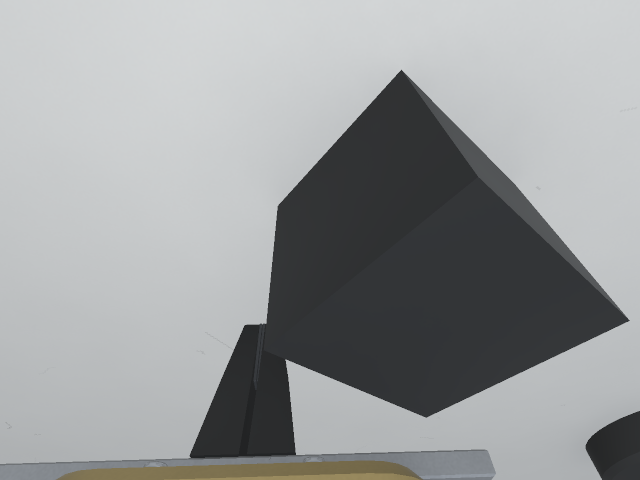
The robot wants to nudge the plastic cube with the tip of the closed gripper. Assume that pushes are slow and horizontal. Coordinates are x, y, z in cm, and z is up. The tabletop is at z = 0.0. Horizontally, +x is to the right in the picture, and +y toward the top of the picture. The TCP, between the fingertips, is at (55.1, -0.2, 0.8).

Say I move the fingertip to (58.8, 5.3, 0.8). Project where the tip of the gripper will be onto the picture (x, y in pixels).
(383, 196)

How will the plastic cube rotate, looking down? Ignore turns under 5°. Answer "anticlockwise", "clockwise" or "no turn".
clockwise

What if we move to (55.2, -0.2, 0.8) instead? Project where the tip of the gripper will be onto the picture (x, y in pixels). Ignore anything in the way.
(264, 328)

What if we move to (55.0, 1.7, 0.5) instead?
(255, 286)

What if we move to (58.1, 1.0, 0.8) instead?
(348, 304)
